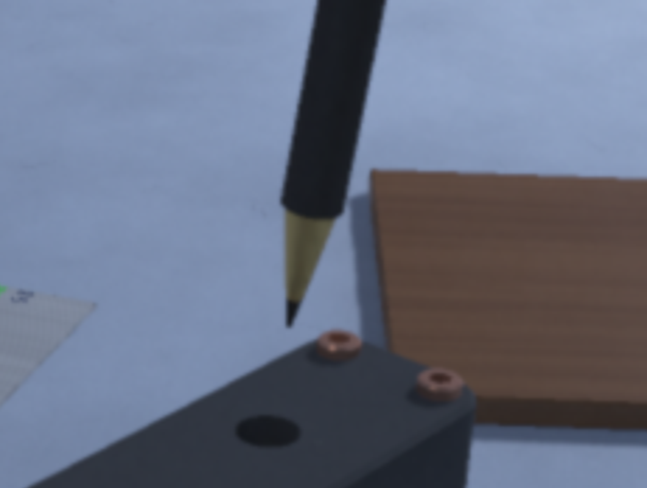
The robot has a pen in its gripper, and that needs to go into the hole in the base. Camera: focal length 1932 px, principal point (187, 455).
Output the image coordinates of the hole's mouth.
(267, 431)
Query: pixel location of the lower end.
(288, 326)
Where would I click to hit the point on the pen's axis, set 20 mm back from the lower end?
(317, 176)
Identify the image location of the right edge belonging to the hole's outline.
(301, 433)
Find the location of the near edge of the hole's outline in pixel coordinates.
(266, 447)
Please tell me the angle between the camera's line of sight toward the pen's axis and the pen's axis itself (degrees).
63
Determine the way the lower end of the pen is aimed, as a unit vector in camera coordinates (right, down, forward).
[-0.14, 0.84, 0.52]
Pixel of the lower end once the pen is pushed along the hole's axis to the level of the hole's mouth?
(283, 433)
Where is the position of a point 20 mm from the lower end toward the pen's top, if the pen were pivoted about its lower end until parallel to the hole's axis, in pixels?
(296, 173)
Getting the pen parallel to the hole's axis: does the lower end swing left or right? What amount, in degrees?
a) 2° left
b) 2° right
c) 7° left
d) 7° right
d
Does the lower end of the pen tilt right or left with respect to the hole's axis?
left
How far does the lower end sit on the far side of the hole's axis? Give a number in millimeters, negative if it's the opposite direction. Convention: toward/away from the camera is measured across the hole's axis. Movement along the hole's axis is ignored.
-0.4
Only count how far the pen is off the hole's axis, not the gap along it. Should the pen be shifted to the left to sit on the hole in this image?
Yes
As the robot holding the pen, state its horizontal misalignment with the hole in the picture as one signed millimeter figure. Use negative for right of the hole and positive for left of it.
-1.9 mm
